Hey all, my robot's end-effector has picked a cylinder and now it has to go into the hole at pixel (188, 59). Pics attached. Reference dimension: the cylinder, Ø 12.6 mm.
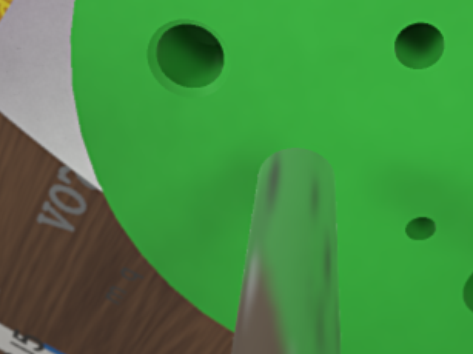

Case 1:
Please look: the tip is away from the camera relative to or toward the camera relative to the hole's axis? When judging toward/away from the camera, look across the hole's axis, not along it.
Away
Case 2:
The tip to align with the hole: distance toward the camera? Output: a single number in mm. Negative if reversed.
7.3
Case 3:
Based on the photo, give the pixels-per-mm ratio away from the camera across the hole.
4.9
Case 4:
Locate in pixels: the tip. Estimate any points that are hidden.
(297, 175)
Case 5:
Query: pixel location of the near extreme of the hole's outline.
(196, 28)
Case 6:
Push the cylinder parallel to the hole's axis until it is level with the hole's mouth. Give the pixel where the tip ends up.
(301, 129)
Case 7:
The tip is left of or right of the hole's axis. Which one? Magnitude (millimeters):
23.6 mm right
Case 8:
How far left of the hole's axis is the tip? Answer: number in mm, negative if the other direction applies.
-23.6
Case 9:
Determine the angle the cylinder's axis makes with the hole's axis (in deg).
1.3
